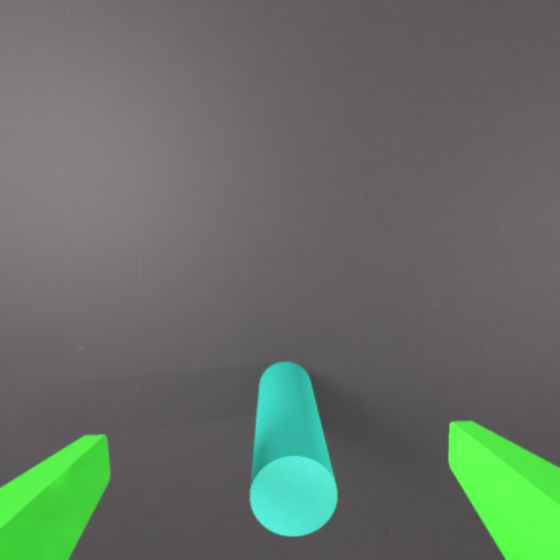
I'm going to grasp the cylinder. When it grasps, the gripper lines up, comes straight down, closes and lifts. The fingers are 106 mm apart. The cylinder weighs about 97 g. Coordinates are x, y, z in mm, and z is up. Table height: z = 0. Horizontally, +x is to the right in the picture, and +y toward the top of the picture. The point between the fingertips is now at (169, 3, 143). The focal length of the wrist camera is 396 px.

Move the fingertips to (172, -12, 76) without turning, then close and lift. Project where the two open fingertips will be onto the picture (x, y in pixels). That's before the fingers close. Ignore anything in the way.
(173, 405) and (392, 397)

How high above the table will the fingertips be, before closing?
76 mm

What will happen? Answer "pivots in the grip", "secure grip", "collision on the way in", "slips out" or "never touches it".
slips out

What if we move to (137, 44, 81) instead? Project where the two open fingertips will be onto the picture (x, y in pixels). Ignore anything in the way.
(87, 292) and (323, 284)
